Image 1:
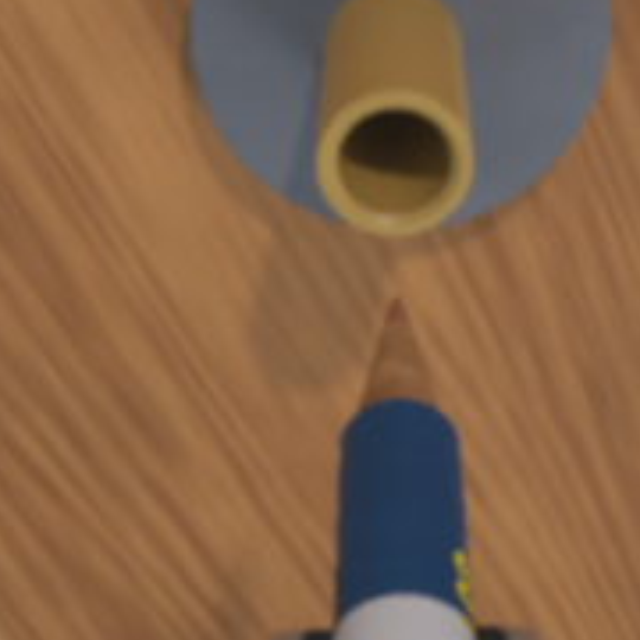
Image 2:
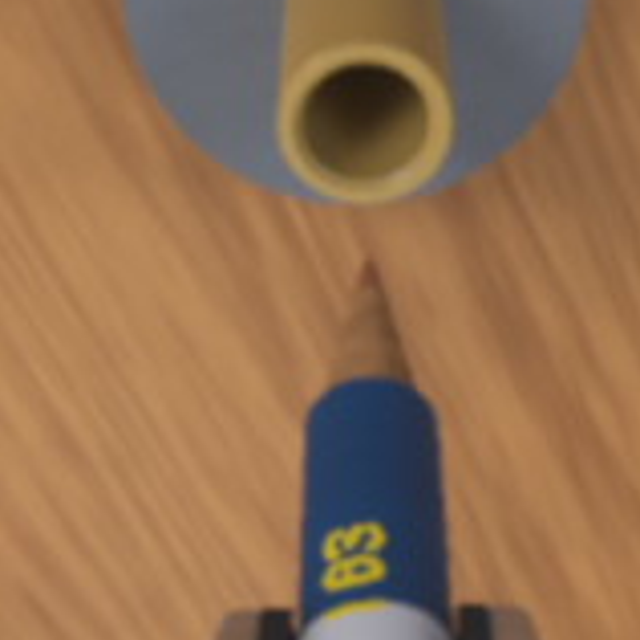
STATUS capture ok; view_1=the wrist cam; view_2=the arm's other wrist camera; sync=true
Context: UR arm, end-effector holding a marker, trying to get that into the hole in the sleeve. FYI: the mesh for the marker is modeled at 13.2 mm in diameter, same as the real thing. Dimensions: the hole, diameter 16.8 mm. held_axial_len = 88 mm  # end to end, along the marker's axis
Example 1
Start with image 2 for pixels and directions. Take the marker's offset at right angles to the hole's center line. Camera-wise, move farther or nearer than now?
Farther
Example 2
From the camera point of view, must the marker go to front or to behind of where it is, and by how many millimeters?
To behind, 1.3 mm
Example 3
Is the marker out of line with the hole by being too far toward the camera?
Yes
